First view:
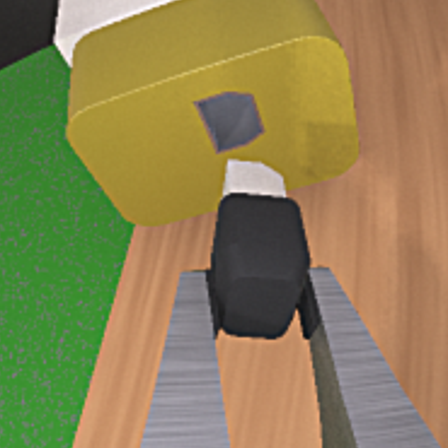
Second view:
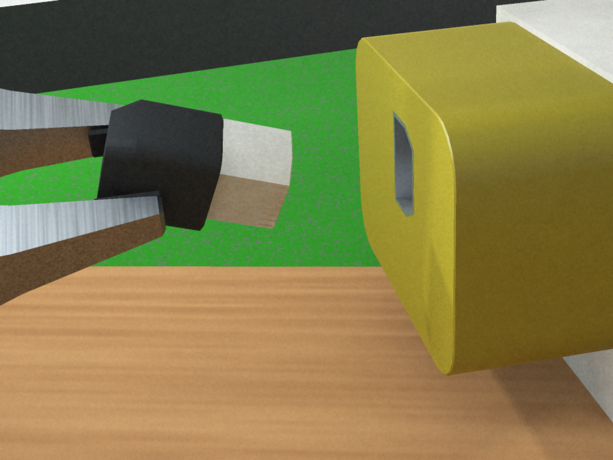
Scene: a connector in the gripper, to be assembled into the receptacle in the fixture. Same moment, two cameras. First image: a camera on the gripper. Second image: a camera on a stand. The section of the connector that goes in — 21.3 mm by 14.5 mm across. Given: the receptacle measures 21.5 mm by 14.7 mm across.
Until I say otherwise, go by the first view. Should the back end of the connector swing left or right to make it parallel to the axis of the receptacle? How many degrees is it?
Right, 4°
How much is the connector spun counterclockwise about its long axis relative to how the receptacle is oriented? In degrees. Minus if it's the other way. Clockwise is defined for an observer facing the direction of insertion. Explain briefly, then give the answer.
Across its leading end, its midline runs from (222, 194) to (277, 199)
Matched to the receptacle, that would run from (223, 203) to (276, 190)
So it's rolled about 24° clockwise
Answer: -24
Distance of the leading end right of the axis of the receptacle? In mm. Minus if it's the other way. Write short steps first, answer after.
Leading end at (250, 196), receptacle at (232, 121)
Gap along the axis ≈ 29.6 mm
Pushed straight in, it lands at (232, 121)
Its miss has a component of 0.1 px left
Scale that way ≈ 3.35 px/mm
Offset = 0.1 / 3.35 = 0.0 mm
Answer: 0.0
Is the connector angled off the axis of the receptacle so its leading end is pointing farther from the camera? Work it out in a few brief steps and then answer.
If it were straight, the connector would be seen about 51° from end-on
It's seen about 34° from end-on
Its back end leans 51 - 34 = 17° closer to the camera, so its leading end points farther from the camera
Answer: Yes
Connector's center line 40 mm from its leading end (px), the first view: (259, 306)
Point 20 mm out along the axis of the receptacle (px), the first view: (244, 170)
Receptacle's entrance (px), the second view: (403, 169)
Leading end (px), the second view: (280, 185)
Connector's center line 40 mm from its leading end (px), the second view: (107, 155)
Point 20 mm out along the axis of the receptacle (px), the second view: (321, 179)
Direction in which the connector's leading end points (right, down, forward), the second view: [0.96, 0.15, 0.23]
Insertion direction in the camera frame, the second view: [0.98, -0.14, 0.14]
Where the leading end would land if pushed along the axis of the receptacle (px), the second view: (403, 169)
